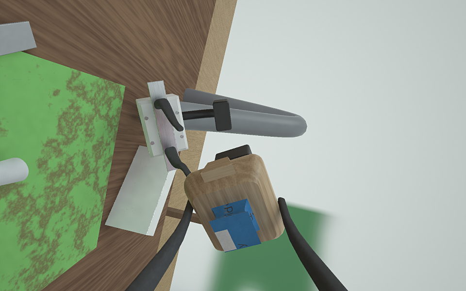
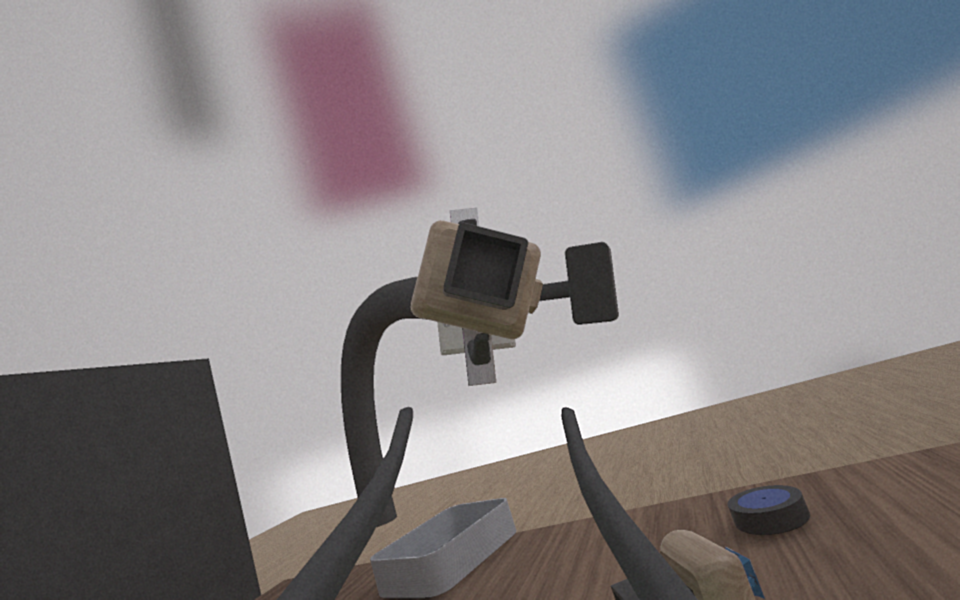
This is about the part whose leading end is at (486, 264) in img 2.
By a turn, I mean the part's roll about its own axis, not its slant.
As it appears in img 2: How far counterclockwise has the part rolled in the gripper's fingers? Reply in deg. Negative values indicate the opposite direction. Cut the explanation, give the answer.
-19
